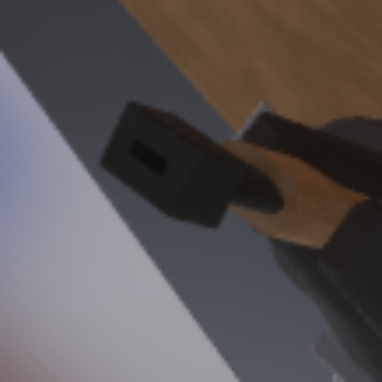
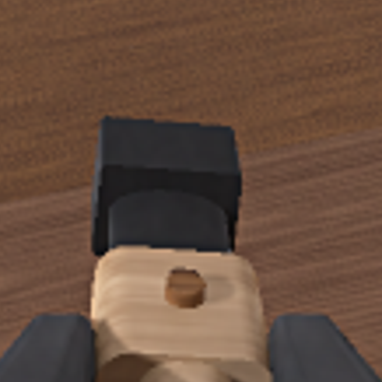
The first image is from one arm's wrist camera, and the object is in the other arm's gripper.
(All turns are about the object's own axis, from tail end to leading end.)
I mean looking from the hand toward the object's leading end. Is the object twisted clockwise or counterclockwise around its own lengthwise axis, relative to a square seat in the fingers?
clockwise
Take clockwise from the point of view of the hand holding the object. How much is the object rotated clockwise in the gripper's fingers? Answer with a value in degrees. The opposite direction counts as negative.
+6
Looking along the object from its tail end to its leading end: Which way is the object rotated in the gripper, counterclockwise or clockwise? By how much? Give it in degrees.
6° clockwise
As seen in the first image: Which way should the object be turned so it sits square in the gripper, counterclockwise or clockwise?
clockwise
